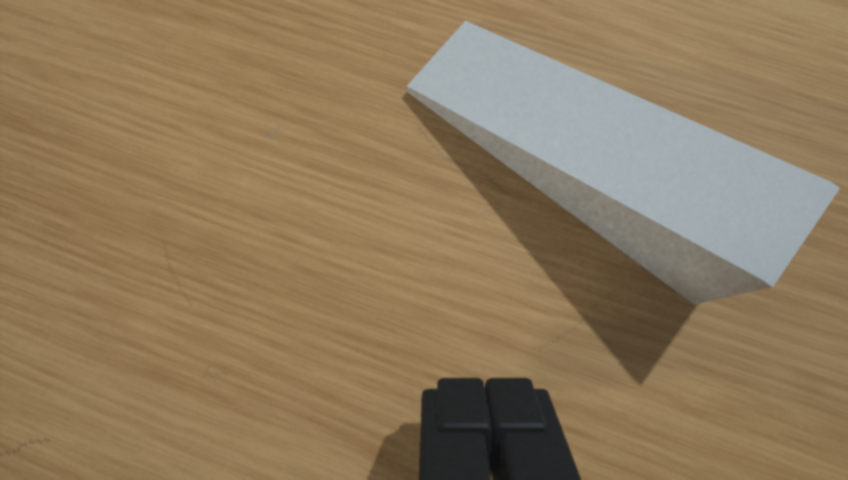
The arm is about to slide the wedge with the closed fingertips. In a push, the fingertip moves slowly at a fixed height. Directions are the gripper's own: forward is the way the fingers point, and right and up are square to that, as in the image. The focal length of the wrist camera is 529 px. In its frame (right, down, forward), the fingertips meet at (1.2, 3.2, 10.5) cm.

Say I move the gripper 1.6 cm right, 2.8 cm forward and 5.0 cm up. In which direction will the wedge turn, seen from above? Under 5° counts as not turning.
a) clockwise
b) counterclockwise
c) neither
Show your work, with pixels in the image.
The push goes from (483, 403) to (550, 135).
In the image, it goes mostly up.
The center of mass is at (625, 170). Projected to the push's height, it's at (630, 165).
The push's line passes left of the center of mass.
Pushing up, left of the center of mass, turns it clockwise.
Answer: a

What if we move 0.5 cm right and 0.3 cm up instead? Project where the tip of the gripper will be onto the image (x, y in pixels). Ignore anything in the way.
(511, 388)
